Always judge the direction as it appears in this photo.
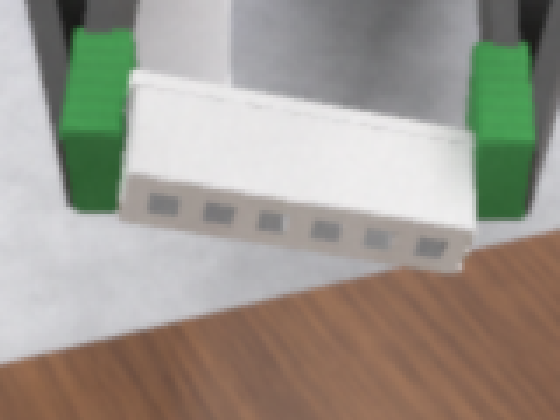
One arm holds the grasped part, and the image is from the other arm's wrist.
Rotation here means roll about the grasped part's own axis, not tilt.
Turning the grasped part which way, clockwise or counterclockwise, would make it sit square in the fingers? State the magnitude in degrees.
13° counterclockwise
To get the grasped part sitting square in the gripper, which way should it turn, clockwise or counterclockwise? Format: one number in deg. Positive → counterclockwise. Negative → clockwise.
13
